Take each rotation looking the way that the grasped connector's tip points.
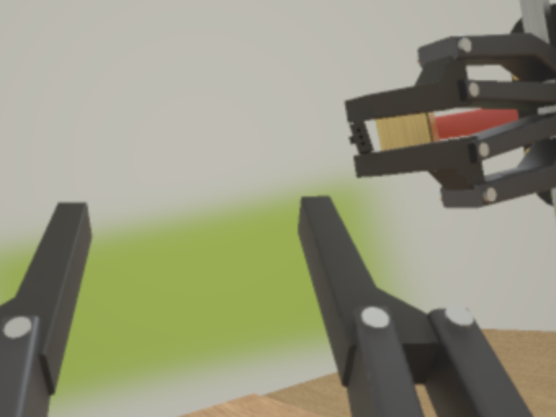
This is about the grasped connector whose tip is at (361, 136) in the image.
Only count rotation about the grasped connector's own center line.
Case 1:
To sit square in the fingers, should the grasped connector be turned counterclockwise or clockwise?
counterclockwise
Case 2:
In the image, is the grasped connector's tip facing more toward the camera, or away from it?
toward
